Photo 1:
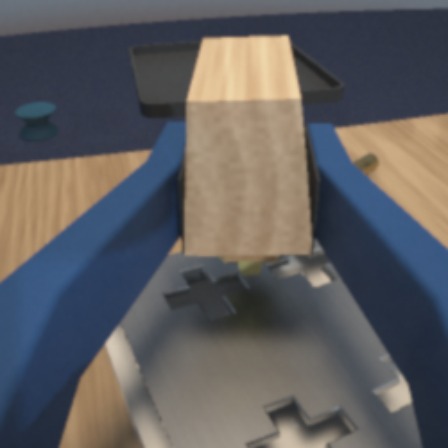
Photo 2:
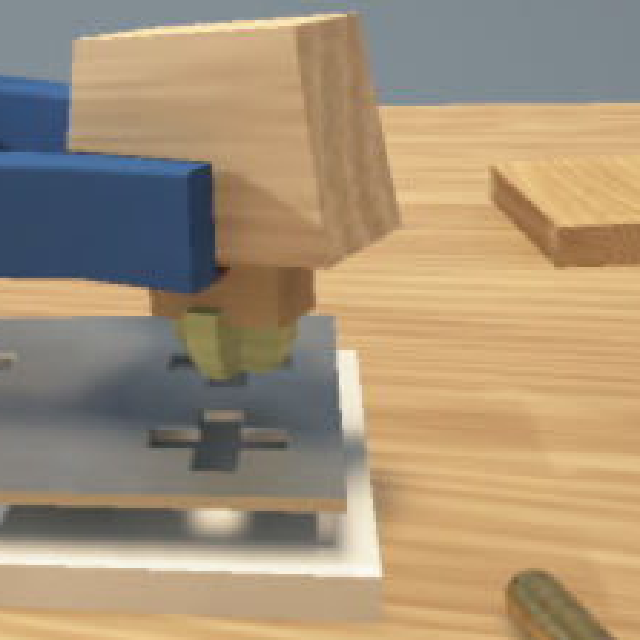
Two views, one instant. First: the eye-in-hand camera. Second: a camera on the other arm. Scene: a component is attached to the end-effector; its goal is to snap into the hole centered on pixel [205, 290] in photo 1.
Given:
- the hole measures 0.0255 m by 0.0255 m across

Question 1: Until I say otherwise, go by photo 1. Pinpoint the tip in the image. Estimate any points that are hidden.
(250, 257)
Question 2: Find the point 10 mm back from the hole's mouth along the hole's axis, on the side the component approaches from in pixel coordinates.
(205, 266)
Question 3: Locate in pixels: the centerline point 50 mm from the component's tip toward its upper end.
(246, 119)
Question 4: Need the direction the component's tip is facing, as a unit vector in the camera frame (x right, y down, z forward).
[0.06, 0.90, 0.42]
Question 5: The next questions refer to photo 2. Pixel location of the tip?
(236, 364)
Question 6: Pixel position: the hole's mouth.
(230, 362)
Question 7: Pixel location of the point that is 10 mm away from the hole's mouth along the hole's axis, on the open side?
(229, 319)
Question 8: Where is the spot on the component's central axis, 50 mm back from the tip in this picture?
(219, 116)
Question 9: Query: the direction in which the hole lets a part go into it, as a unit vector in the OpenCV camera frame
[0.07, 0.94, 0.34]
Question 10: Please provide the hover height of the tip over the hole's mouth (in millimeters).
6.5 mm
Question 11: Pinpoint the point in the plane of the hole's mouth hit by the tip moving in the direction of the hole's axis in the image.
(237, 394)
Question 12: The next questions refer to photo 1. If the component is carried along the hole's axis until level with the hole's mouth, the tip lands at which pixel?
(250, 273)
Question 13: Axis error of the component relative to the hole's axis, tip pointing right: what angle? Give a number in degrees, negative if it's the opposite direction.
2
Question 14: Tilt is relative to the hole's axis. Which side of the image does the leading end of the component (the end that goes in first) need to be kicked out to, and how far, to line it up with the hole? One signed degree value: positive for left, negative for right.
2°
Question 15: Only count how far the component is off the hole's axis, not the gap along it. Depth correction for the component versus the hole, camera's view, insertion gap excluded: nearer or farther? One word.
nearer
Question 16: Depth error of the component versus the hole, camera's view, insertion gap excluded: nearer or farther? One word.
farther
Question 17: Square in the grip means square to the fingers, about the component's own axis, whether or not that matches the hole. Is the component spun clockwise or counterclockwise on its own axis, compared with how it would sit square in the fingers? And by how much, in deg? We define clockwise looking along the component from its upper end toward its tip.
0°
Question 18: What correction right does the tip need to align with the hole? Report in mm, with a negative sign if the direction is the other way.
-14.4
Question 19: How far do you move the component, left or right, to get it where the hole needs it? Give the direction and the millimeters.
14.4 mm left
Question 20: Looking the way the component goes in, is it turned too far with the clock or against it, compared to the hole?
With it
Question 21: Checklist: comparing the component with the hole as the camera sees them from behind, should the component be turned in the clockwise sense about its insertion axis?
No
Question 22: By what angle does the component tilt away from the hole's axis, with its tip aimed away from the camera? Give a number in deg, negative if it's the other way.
4
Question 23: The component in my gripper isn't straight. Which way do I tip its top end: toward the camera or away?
Away from the camera.
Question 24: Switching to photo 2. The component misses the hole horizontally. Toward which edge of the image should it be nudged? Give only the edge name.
left
